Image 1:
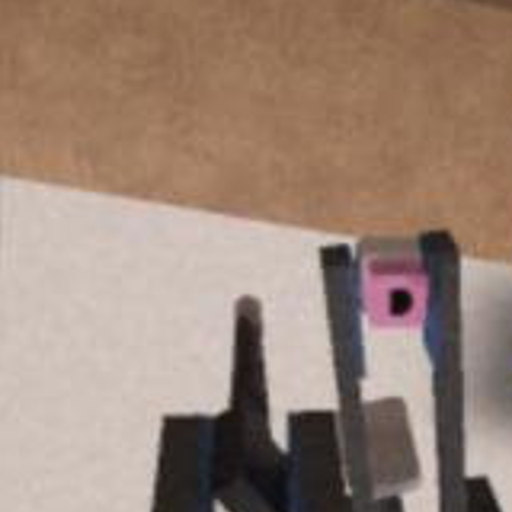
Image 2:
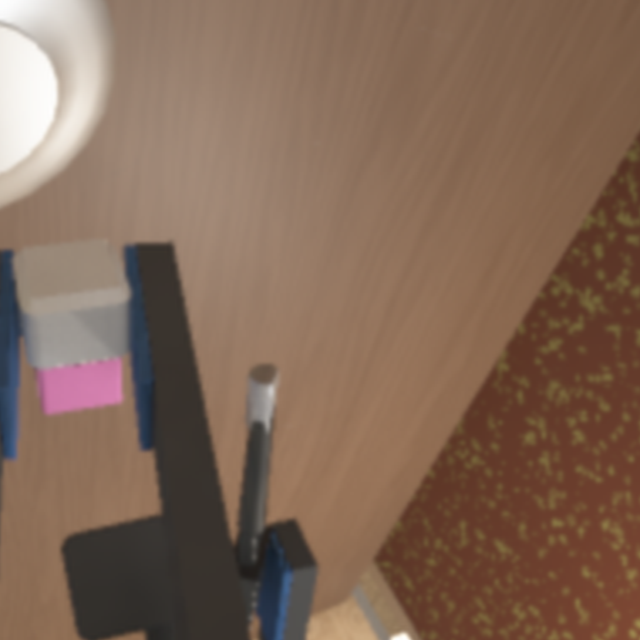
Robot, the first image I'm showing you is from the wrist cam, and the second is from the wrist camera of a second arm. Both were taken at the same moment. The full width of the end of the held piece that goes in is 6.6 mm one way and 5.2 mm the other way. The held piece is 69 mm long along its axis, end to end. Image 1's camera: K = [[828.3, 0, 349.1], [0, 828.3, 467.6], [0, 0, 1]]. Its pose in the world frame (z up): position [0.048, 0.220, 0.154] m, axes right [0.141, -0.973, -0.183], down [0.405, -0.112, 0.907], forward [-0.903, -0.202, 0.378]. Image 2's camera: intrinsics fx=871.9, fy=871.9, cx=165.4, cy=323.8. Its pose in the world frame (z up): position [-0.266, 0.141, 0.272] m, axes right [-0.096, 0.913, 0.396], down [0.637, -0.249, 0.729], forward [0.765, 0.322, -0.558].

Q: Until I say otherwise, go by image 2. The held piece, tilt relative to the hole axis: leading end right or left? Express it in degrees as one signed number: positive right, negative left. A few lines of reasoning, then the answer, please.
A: Leading end at [266, 374]
50 mm back along its center line: [249, 548]
If it were straight, that would be at [244, 535]
The difference has a component of 3.8 px right
At about 4.51 px/mm, that's 3.8 / 4.51 = 0.8 mm
Its back end leans asin(0.8 / 50) = 1° that way, so its leading end points left
Answer: -1

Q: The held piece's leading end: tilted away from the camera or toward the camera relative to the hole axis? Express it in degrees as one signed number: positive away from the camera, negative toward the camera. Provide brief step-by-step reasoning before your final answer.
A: Leading end at [266, 374]
50 mm back along its center line: [249, 548]
If it were straight, that would be at [244, 535]
The difference has a component of 13.2 px toward the camera
At about 3.78 px/mm, that's 13.2 / 3.78 = 3.5 mm
Its back end leans asin(3.5 / 50) = 4° that way, so its leading end points away from the camera
Answer: 4

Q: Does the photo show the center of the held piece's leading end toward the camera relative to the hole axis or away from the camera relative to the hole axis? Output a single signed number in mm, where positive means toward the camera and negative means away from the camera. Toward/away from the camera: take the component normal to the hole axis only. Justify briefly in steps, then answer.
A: Image 2: leading end at [266, 374], hole at [76, 380]
Image 1: leading end at [247, 307], hole at [398, 302]
Let g be the gap along the axis, d the offset away from image 2's camera, and s the offset to the right in image 2
s ≈ 33.6 mm
In image 2 it looks 1.2 mm out along the axis: 0.72 g - 0.69 d + 0.11 s = 1.2
In image 1 it looks -11.4 mm out along the axis: 0.42 g - 0.9 d - 0.11 s = -11.4
Solving: g = 8.6 mm, d = 12.6 mm
Answer: -12.6
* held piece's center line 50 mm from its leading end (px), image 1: [250, 441]
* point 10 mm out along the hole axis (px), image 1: [405, 319]
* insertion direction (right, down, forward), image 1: [-0.10, -0.57, 0.82]
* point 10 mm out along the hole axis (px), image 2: [79, 421]
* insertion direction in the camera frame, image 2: [0.02, -0.76, -0.65]
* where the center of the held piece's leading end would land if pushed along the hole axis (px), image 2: [270, 339]
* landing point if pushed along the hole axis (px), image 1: [247, 292]

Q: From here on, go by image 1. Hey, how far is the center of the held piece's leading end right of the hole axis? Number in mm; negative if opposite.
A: -34.5

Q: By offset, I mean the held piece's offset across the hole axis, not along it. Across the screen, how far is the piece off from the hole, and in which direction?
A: 34.5 mm to the left
